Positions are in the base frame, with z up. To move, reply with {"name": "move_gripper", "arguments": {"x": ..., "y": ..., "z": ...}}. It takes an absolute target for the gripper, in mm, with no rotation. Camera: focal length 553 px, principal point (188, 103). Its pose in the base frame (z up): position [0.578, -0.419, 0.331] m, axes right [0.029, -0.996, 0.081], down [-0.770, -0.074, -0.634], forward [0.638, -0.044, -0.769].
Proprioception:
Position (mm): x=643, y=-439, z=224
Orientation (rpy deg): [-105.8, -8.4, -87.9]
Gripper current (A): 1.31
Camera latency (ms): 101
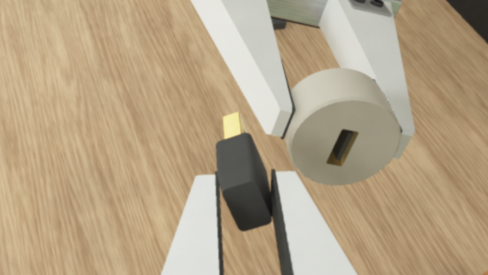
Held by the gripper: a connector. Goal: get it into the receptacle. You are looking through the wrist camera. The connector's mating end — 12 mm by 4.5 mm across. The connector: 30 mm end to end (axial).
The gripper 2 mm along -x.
{"name": "move_gripper", "arguments": {"x": 641, "y": -439, "z": 224}}
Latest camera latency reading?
101 ms
